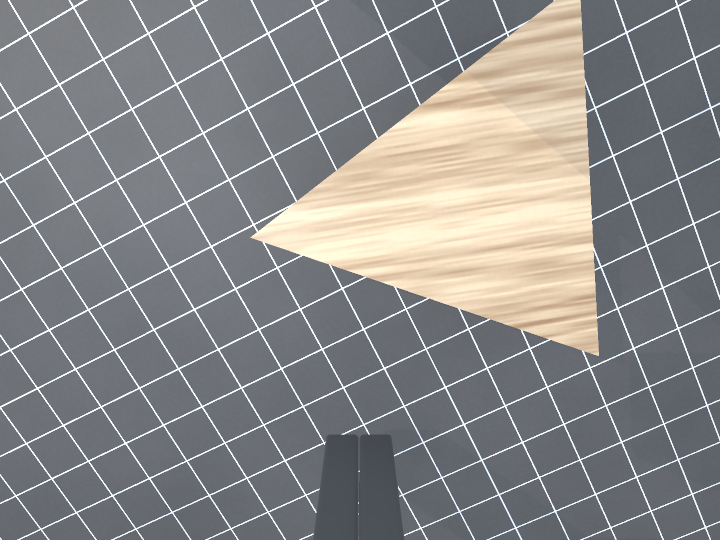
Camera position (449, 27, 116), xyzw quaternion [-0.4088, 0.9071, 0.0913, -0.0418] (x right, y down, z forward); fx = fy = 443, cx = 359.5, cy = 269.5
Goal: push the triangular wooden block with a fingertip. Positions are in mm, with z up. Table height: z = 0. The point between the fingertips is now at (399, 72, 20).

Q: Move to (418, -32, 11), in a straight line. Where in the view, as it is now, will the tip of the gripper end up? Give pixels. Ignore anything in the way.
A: (644, 106)

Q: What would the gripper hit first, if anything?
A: The triangular wooden block
